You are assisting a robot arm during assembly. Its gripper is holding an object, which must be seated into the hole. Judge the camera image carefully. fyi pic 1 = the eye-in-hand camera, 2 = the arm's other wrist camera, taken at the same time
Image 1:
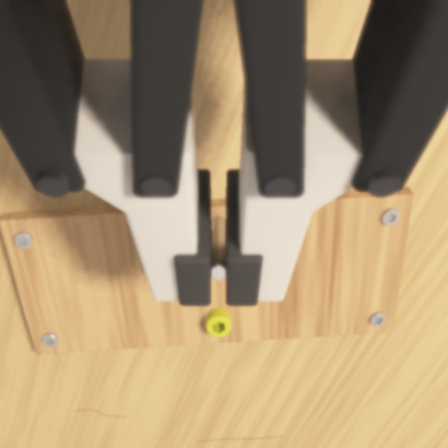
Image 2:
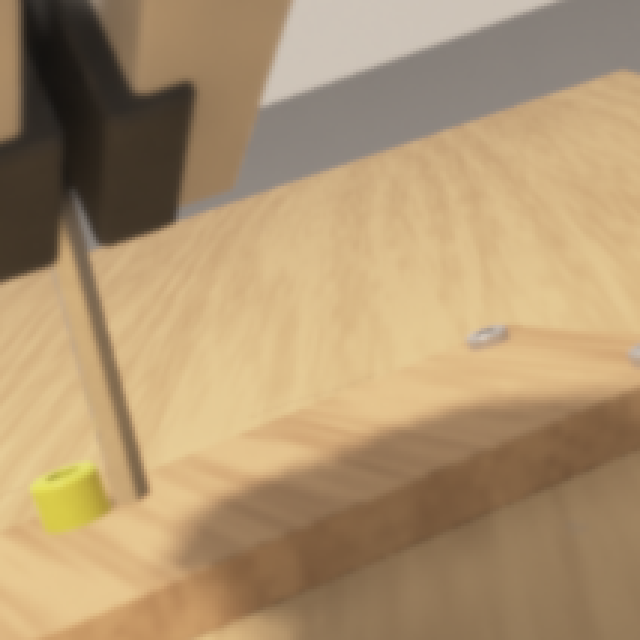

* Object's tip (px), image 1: (218, 221)
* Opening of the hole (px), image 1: (218, 327)
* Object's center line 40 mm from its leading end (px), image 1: (218, 265)
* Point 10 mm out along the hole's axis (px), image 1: (220, 348)
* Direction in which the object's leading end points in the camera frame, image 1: [0.00, -0.45, 0.89]
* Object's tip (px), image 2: (131, 497)
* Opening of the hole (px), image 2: (62, 473)
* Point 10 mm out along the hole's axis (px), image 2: (28, 381)
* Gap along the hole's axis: 2.7 mm
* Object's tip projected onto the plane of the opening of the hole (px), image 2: (142, 527)
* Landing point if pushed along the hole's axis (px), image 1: (218, 216)
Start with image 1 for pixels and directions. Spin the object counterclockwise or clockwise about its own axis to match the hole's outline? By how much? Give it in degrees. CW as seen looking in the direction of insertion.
Counterclockwise, 3°
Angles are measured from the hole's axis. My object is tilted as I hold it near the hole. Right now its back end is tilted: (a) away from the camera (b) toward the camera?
b
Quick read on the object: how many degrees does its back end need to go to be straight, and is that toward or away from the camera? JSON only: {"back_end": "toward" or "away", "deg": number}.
{"back_end": "away", "deg": 13}
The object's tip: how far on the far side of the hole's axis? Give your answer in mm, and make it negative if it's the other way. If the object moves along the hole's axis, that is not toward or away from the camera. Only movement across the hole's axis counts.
-33.5
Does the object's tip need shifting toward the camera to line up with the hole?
No
